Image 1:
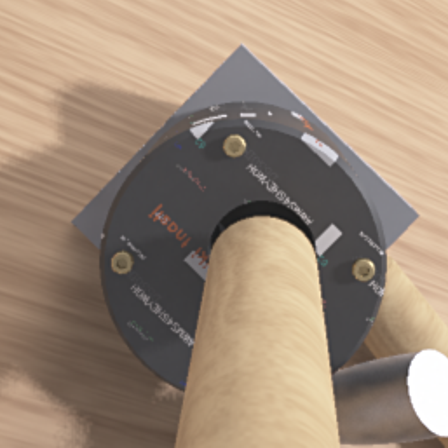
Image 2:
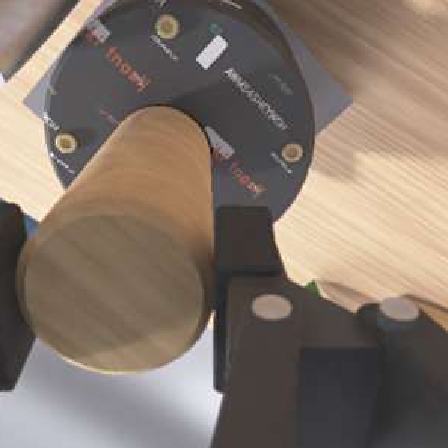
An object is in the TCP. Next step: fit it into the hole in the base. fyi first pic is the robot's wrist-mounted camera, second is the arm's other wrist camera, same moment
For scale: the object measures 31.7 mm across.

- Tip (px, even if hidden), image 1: [262, 263]
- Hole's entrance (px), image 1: [262, 254]
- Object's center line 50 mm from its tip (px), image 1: [259, 387]
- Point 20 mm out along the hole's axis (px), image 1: [263, 281]
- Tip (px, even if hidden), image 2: [160, 156]
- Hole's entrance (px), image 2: [162, 154]
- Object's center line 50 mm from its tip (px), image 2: [145, 204]
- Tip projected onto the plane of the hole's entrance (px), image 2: [161, 151]
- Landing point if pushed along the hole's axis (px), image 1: [262, 258]
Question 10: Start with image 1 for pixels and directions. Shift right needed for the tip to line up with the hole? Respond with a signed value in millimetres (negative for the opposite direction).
-0.1
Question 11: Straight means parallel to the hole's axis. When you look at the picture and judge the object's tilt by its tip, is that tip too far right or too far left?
The tip is too far right.
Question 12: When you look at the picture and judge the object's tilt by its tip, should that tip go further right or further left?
The tip should go further left.
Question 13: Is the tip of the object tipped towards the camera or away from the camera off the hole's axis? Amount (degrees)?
Towards, 10 degrees
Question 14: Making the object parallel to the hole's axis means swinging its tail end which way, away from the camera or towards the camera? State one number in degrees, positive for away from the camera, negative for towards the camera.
-10
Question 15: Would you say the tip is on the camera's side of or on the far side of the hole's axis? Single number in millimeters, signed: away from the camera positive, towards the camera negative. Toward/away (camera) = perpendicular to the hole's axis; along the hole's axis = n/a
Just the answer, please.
1.1
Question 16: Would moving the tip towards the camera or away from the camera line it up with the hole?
Towards
